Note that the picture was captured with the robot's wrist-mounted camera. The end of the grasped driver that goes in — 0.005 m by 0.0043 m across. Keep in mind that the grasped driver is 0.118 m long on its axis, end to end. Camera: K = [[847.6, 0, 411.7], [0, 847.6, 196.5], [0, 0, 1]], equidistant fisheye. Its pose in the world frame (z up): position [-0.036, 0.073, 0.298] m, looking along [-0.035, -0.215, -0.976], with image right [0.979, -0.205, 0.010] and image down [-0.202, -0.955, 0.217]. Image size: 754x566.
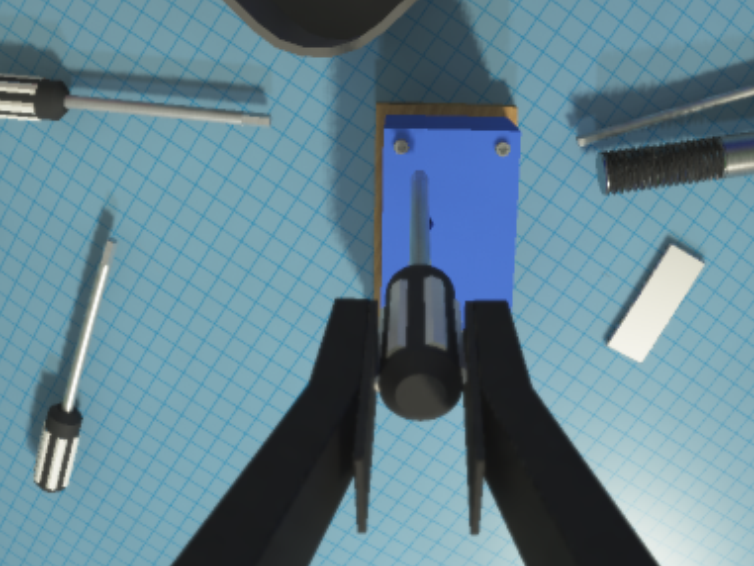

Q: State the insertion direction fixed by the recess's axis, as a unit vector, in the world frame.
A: [0.00, 0.00, -1.00]
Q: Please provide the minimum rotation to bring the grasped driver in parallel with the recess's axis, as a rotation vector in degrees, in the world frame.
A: [-7, 2, 0]
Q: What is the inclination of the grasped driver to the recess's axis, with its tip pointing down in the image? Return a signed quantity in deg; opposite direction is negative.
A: -7
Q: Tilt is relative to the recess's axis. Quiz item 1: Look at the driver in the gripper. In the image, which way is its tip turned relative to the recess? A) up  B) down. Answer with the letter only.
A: A
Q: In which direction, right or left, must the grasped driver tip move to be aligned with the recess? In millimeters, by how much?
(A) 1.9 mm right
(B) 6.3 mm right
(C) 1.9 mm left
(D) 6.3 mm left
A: A
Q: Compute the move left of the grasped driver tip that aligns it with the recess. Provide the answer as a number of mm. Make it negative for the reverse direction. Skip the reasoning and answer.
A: -1.9
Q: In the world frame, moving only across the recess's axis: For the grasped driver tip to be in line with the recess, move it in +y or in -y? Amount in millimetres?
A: -y, 16.6 mm
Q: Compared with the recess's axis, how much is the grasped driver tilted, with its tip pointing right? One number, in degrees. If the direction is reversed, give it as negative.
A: 1
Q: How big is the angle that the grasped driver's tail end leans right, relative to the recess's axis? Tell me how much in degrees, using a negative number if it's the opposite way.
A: -1
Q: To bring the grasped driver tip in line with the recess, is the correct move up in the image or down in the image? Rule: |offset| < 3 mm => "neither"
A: down
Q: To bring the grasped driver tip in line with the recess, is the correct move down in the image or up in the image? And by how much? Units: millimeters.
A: down, 16.6 mm
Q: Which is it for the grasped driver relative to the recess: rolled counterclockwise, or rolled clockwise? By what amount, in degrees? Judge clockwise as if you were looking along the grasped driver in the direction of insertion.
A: Hard to tell from this view: somewhere between 15 degrees clockwise and 15 degrees counterclockwise. I'd look again from closer, or from another side.
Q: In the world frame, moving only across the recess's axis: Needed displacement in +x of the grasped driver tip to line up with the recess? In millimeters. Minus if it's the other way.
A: -1.5
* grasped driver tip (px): (419, 176)
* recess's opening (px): (425, 224)
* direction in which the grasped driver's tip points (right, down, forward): [0.01, -0.34, 0.94]
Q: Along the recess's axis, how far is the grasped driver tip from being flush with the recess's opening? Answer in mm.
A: Unclear when looking along the axis: probably 5 to 32 mm. A side view would help.
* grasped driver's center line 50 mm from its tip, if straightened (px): (423, 217)
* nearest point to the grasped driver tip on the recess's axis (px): (425, 230)
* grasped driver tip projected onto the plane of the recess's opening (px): (419, 171)
